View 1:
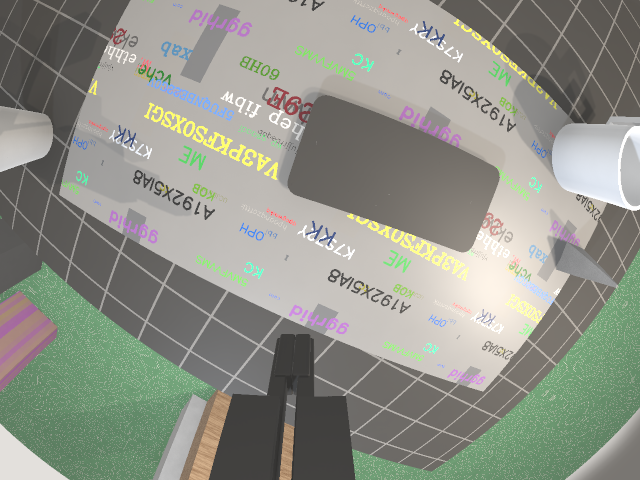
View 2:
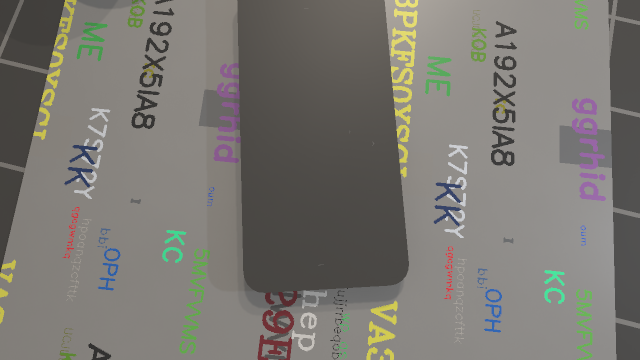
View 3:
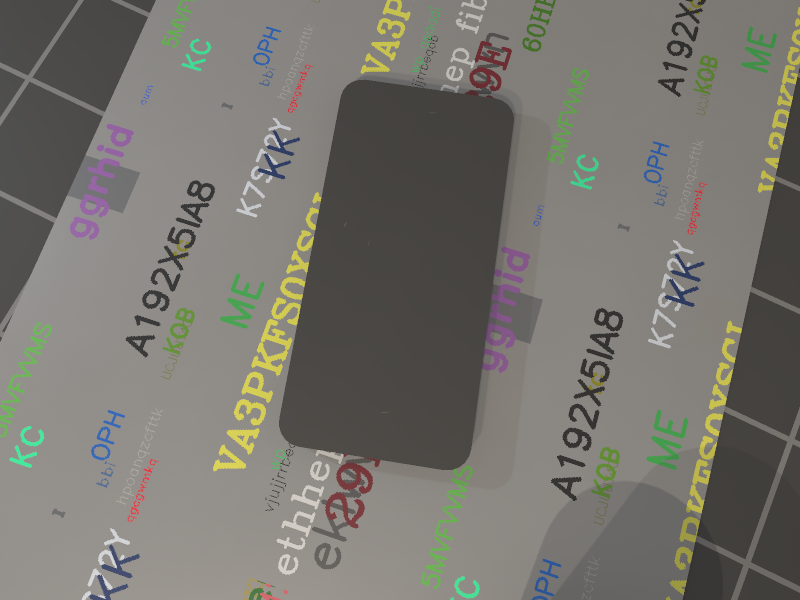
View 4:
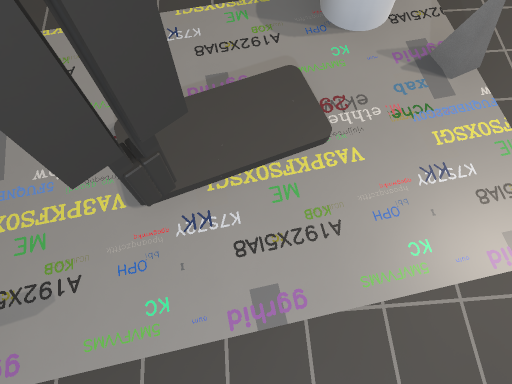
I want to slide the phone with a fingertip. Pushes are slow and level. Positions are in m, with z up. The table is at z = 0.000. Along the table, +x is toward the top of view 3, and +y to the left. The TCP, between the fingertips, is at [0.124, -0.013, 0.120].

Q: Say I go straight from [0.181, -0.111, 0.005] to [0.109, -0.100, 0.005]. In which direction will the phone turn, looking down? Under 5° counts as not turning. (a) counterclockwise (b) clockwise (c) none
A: c
